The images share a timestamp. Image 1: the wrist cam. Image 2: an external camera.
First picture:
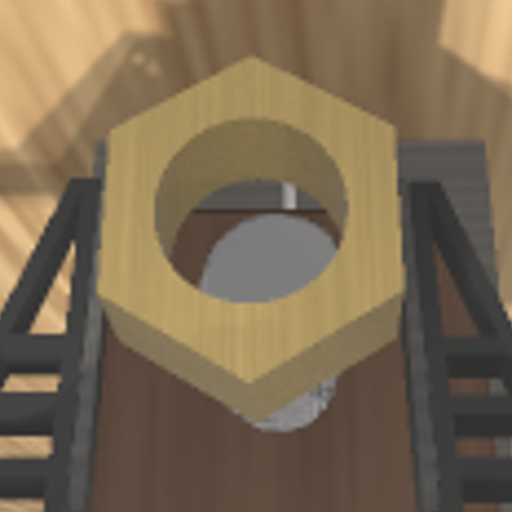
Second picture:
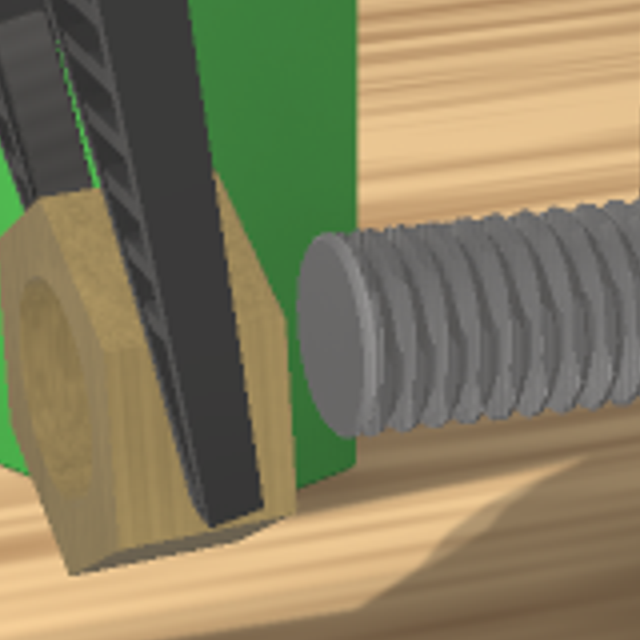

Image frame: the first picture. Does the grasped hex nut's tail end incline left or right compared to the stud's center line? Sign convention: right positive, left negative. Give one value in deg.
-2

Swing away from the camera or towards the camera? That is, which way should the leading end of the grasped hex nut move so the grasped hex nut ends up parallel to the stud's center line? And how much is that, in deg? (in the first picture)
away, 4°

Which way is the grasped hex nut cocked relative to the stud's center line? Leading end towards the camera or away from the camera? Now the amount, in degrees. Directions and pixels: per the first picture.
towards, 4°

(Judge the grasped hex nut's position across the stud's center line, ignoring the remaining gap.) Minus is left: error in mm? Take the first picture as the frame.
-1.8 mm
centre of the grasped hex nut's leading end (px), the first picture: [257, 262]
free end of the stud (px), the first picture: [276, 286]
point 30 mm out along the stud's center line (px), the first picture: [276, 184]
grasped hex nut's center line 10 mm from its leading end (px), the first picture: [252, 222]
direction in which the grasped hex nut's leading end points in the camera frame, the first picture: [0.05, 0.56, 0.83]
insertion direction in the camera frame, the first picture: [0.01, 0.51, 0.86]
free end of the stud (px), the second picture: [329, 336]
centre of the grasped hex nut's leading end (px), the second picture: [229, 356]
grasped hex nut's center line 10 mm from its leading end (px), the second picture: [101, 381]
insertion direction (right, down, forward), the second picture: [0.96, -0.08, 0.27]
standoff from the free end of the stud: 8.5 mm
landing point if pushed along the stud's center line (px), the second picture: [337, 344]
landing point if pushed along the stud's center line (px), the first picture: [258, 286]
